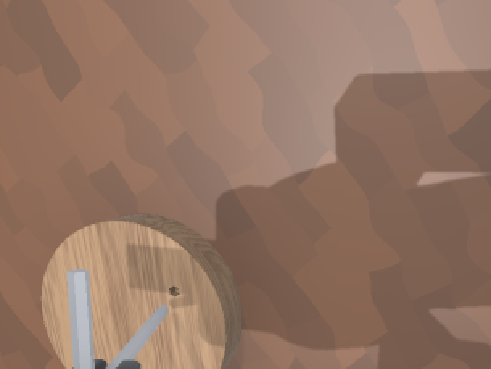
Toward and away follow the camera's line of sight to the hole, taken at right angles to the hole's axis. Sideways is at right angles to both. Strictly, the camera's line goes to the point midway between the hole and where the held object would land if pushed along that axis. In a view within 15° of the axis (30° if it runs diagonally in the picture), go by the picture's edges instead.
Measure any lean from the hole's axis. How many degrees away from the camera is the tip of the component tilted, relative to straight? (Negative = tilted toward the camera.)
15°
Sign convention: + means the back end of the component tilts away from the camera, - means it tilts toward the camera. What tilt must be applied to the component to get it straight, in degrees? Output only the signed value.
+15
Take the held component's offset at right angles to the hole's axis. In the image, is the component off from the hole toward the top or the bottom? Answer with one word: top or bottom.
bottom
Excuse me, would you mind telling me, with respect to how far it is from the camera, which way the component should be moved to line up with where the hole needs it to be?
Nearer the camera
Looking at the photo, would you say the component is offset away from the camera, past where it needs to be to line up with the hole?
Yes
